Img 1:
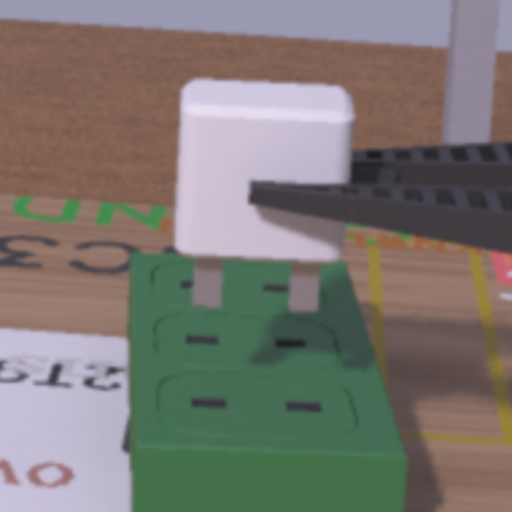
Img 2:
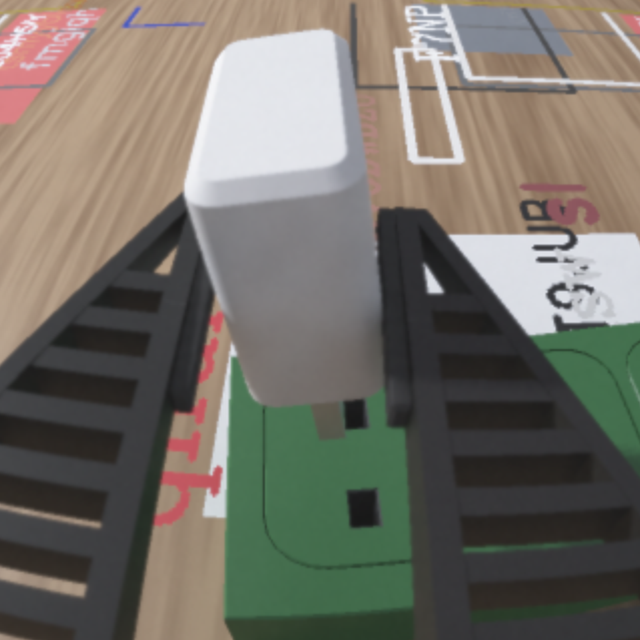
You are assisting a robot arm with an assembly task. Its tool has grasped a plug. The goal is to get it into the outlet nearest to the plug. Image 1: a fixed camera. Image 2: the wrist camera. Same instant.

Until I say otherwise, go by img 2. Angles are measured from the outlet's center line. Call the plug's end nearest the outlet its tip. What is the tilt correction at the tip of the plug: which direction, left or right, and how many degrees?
Left, 7°
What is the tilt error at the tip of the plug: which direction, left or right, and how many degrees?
Right, 7°
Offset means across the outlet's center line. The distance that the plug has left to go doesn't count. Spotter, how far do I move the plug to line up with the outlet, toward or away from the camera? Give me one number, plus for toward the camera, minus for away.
+2 mm
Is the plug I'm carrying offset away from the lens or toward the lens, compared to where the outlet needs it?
It's offset away from the lens.
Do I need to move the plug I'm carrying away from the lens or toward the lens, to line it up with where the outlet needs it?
I need to move it toward the lens.
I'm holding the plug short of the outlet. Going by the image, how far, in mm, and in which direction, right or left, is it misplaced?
6 mm, left
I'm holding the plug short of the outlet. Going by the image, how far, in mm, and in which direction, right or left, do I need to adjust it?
6 mm, right
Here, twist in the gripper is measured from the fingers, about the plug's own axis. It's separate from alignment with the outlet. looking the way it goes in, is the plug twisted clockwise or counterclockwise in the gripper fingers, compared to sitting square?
counterclockwise
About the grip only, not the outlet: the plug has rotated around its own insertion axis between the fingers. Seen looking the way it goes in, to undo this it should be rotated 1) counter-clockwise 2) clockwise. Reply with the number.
2
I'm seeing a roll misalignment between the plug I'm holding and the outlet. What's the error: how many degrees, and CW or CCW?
2° CW
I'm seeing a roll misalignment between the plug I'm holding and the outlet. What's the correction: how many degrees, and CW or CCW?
2° CCW
